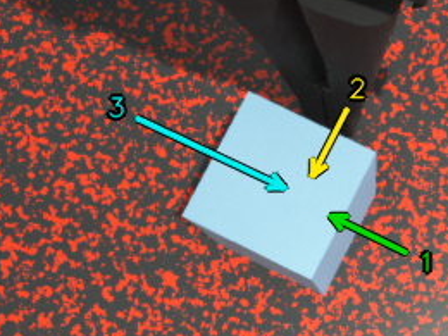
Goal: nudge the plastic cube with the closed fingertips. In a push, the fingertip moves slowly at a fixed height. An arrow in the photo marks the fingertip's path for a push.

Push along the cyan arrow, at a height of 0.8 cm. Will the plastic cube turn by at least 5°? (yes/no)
yes
